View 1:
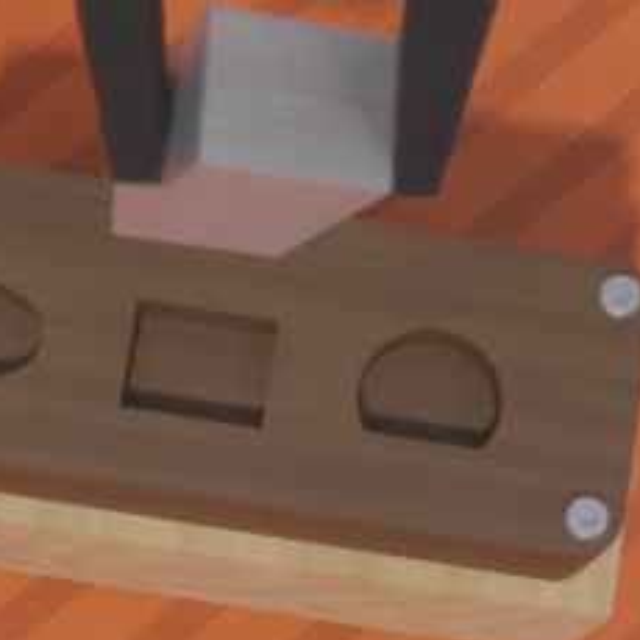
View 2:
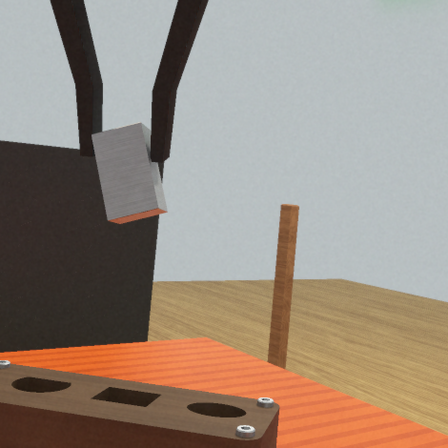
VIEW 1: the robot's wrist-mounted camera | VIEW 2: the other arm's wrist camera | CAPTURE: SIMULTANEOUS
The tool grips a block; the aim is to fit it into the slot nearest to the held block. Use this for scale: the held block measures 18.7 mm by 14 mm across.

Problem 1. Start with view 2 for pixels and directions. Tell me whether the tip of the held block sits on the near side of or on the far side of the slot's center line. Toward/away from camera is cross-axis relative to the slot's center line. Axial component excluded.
Near side

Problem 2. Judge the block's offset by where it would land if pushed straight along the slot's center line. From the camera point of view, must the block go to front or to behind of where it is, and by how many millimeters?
To behind, 1 mm

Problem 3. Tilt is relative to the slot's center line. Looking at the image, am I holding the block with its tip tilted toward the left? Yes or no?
No

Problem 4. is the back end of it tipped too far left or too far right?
left

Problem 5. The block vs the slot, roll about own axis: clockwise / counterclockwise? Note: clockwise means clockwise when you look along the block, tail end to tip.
Counterclockwise

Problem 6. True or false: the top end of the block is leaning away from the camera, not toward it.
True
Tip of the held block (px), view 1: [199, 180]
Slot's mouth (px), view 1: [199, 363]
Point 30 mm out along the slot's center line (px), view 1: [193, 298]
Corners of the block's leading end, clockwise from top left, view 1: [119, 100], [284, 128], [276, 257], [111, 234]
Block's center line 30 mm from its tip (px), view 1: [293, 105]
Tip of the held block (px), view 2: [138, 216]
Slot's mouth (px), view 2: [126, 396]
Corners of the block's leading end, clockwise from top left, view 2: [107, 221], [158, 208], [167, 212], [119, 224]
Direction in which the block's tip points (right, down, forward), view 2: [0.23, 0.96, -0.18]
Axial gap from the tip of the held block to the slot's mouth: 65 mm
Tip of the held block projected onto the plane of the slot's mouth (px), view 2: [121, 397]
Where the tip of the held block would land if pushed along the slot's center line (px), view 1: [210, 352]
